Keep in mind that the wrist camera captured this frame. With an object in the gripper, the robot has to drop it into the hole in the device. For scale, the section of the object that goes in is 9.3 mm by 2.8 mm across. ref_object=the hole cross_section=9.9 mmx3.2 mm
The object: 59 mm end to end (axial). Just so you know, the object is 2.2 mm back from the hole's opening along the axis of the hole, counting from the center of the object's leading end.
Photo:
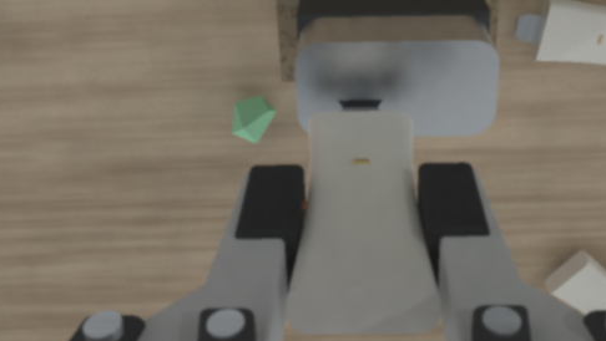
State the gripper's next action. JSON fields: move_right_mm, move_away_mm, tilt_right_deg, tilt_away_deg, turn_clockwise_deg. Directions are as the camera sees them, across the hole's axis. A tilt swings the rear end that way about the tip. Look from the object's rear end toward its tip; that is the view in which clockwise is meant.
{"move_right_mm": 0.0, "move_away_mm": -0.1, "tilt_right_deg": 0, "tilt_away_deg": 0, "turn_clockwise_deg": 0}
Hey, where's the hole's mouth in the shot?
(360, 106)
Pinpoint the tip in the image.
(360, 111)
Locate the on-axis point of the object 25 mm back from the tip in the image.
(361, 175)
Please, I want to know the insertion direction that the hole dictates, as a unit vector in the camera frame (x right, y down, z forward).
[0.01, -0.44, 0.90]
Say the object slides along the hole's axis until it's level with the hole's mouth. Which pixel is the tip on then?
(360, 106)
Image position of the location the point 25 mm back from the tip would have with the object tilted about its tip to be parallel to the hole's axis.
(361, 176)
